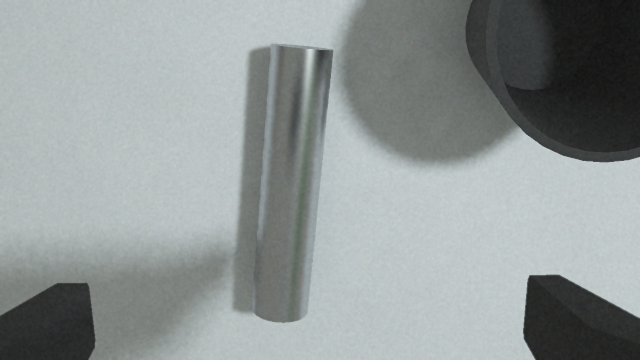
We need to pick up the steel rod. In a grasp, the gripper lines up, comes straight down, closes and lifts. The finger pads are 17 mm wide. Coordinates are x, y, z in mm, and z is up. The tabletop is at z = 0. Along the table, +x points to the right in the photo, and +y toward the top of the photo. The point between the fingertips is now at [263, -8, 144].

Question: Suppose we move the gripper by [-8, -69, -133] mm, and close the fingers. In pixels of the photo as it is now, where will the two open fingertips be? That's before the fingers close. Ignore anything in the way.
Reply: [184, 313] and [398, 309]

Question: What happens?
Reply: It swings in the fingers, since they grip too far from its center of mass.
